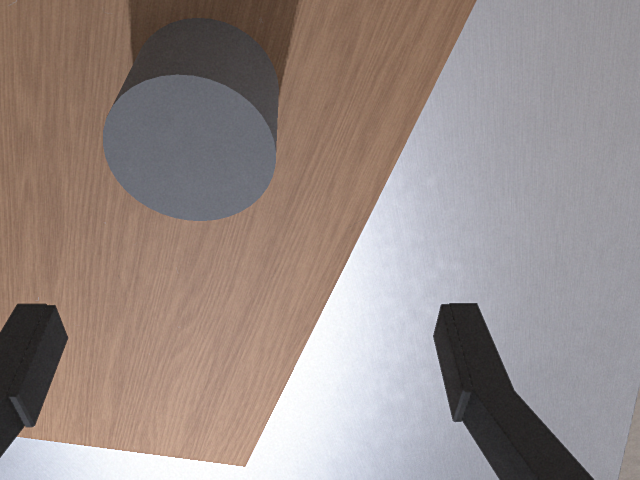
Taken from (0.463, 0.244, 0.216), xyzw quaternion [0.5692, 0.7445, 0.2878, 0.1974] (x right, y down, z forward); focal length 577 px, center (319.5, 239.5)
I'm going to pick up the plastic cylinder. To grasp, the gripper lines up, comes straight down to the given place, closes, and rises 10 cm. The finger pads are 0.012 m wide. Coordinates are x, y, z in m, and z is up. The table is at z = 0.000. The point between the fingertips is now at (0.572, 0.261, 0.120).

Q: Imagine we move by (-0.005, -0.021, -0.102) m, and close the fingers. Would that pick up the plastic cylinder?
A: Yes

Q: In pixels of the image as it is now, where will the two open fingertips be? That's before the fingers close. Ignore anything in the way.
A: (85, 90) and (338, 94)

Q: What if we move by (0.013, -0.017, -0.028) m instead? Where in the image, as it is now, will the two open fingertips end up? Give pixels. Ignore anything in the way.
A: (29, 267) and (349, 267)

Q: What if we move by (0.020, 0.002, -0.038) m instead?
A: (106, 272) and (396, 272)

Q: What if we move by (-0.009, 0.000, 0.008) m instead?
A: (53, 320) and (459, 319)

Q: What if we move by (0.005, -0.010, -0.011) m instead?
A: (34, 295) and (387, 294)

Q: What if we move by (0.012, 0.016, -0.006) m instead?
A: (131, 342) and (467, 340)
